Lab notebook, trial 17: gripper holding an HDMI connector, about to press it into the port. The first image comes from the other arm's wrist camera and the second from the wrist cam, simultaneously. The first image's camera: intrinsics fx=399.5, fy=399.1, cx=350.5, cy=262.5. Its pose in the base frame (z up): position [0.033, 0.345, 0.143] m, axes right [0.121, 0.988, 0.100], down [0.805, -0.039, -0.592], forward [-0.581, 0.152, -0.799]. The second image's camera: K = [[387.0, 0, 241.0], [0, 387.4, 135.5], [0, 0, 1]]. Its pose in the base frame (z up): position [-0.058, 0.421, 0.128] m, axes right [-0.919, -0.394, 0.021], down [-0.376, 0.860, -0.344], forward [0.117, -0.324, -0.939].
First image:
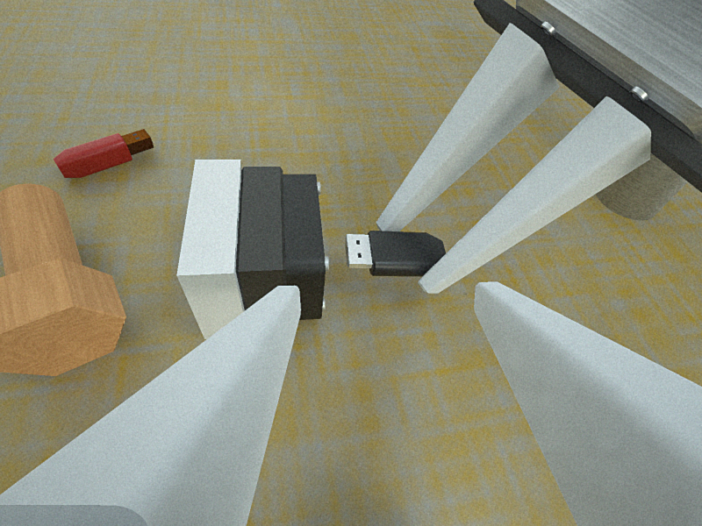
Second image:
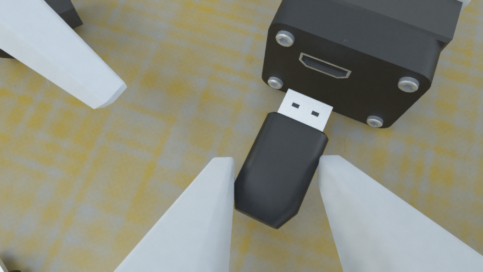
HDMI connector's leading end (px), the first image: (346, 252)
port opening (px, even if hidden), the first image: (319, 247)
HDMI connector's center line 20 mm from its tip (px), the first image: (397, 253)
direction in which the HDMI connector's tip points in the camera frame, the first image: [-0.98, -0.02, -0.17]
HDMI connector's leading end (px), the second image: (309, 100)
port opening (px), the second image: (323, 67)
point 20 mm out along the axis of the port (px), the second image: (300, 123)
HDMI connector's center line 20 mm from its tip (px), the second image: (283, 158)
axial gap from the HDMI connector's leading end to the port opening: 10.3 mm
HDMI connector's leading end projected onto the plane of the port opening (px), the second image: (321, 72)
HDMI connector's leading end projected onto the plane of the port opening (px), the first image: (319, 253)

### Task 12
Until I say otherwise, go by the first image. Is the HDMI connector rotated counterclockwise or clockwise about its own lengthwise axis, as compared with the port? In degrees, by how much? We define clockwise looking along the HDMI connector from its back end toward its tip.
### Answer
1° counterclockwise

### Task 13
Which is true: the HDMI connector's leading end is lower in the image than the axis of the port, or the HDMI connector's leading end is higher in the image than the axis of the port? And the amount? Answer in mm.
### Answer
2.1 mm lower

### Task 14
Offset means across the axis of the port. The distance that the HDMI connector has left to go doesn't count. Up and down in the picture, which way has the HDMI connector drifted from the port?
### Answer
Down

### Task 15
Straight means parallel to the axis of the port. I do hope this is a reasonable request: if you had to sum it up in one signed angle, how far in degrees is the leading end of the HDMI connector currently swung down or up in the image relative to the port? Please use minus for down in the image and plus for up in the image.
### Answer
+4°

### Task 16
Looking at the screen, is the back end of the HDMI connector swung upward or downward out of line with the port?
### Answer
downward

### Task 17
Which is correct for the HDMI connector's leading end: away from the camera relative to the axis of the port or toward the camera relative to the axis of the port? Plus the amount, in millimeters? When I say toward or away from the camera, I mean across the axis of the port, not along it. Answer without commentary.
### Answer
2.6 mm away

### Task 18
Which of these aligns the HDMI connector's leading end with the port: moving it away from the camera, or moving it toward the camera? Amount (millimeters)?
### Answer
2.6 mm toward

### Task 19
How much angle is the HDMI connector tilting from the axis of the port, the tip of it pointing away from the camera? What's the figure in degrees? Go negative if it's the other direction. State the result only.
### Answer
-1
